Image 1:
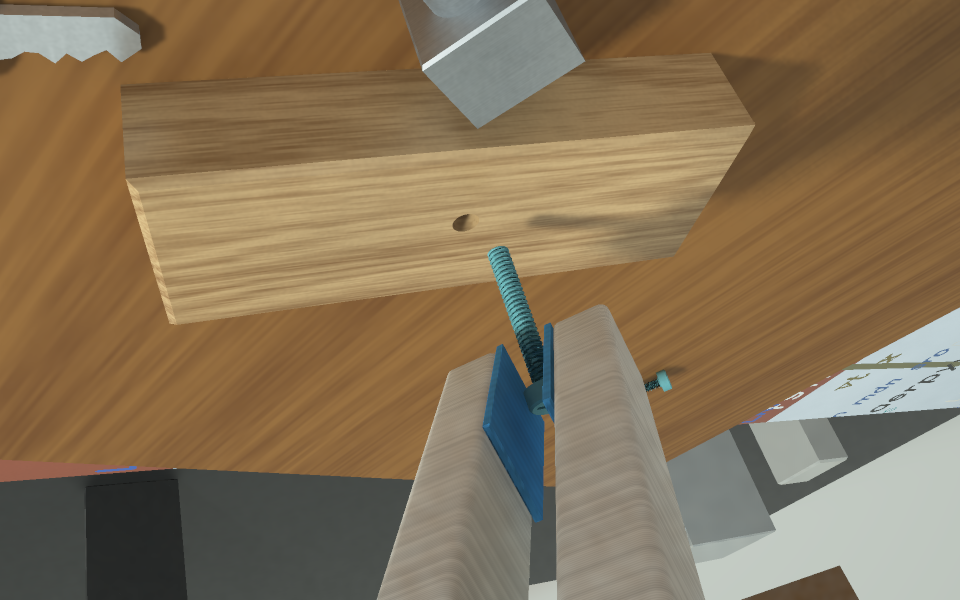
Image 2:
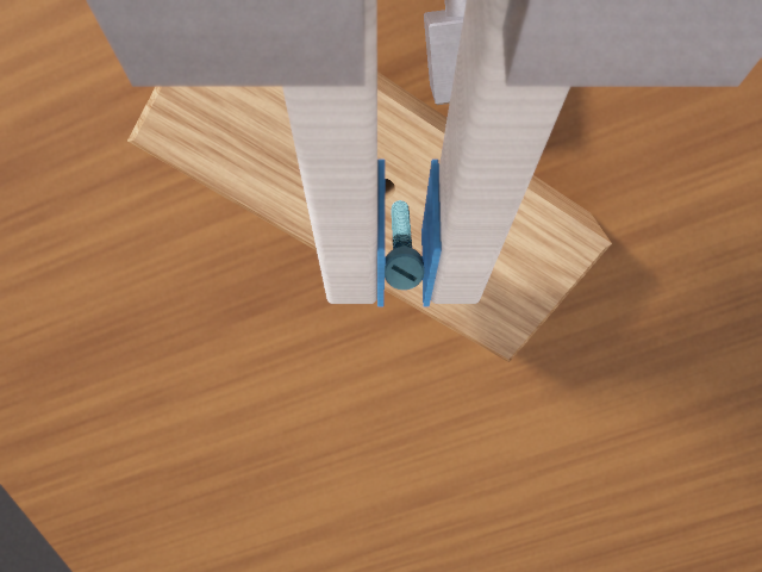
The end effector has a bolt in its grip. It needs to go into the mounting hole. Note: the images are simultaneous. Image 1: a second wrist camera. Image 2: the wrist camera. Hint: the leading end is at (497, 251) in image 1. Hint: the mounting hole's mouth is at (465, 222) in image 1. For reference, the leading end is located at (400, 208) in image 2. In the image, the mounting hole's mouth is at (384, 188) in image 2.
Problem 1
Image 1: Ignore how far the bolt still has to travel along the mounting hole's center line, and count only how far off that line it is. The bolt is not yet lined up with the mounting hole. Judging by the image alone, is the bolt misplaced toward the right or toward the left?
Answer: Toward the right
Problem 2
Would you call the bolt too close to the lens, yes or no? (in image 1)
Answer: No
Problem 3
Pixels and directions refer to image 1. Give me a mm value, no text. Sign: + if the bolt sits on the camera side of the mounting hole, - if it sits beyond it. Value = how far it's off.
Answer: -1.0
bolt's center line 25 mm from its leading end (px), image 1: (542, 375)
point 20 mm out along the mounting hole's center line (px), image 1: (496, 314)
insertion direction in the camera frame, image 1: [-0.27, -0.83, 0.50]
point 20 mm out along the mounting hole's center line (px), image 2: (384, 222)
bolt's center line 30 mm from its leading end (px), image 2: (404, 272)
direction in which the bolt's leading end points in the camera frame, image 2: [0.00, -0.47, 0.88]
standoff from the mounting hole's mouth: 7.4 mm
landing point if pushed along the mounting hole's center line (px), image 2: (399, 196)
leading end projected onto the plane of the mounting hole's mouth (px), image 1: (486, 219)
